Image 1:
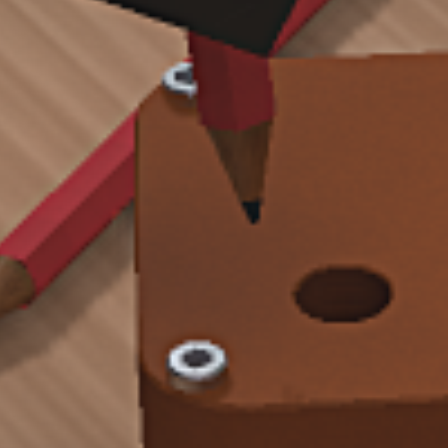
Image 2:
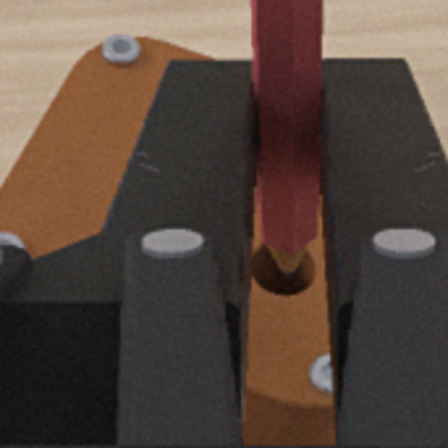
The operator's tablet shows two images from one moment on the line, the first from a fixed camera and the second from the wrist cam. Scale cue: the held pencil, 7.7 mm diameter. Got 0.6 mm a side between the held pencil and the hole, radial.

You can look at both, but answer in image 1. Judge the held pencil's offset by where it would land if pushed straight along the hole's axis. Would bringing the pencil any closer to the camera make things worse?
Yes

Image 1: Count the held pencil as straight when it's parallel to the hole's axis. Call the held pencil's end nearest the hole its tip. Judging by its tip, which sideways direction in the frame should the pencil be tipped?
Left

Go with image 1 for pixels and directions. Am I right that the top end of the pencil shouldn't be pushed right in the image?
No

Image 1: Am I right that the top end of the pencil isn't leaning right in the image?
Yes

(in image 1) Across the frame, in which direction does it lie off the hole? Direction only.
left

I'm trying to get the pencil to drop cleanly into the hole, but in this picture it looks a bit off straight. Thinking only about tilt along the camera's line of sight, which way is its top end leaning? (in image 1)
Away from the camera

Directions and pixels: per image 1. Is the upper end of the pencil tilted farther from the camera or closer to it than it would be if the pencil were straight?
farther
